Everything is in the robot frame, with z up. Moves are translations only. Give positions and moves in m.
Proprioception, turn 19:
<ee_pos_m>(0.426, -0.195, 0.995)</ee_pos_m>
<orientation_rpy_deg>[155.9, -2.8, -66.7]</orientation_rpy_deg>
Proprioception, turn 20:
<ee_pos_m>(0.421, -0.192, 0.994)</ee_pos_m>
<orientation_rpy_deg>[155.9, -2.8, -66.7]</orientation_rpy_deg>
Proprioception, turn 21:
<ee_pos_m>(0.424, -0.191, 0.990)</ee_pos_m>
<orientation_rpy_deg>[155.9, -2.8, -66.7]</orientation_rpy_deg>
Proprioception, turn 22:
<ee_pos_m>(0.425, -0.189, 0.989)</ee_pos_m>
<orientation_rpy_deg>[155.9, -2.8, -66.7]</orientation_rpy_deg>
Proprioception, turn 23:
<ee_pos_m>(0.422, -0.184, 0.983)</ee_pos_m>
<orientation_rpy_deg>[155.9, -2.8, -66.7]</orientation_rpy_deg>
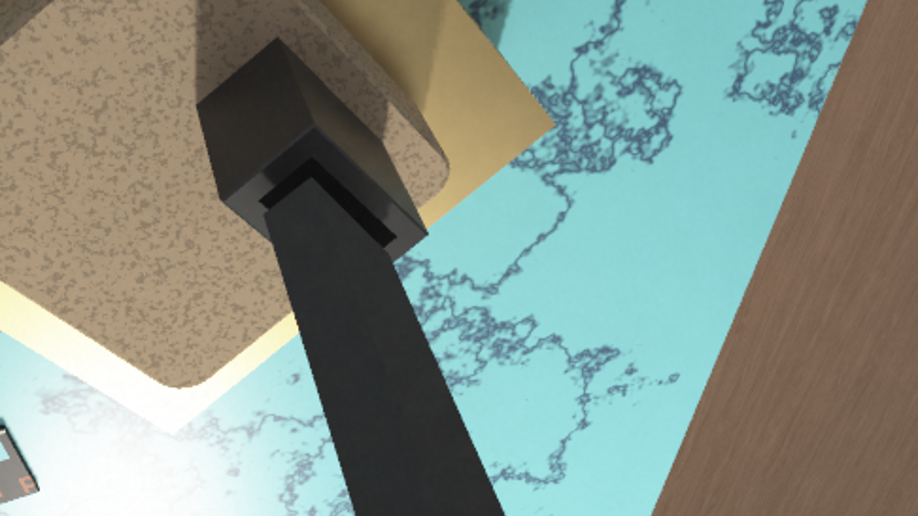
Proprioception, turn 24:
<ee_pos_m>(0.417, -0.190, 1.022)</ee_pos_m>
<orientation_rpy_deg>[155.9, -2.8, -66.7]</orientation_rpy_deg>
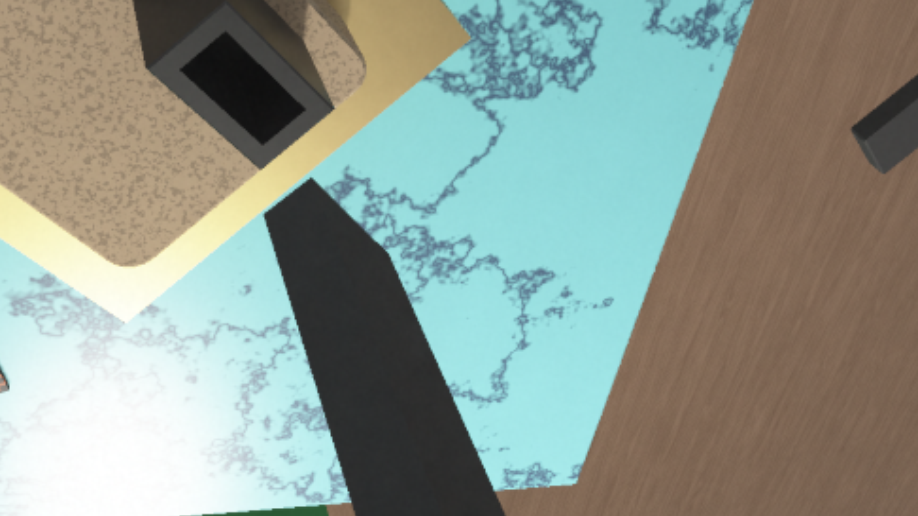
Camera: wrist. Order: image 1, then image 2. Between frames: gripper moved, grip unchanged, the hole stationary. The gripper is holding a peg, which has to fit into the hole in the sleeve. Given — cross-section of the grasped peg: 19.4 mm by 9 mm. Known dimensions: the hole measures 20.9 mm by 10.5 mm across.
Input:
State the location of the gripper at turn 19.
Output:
(0.426, -0.195, 0.995)
